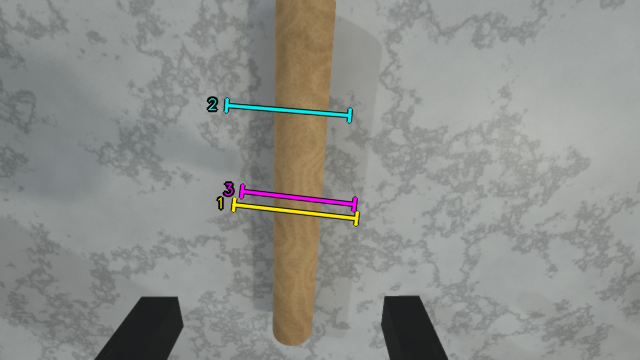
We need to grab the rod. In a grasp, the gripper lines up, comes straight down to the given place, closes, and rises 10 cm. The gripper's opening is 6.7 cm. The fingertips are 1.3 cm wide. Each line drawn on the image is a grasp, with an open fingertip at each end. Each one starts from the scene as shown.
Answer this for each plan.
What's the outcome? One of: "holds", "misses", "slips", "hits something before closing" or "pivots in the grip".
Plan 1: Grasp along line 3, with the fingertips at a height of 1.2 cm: holds
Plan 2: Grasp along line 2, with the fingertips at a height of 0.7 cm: holds
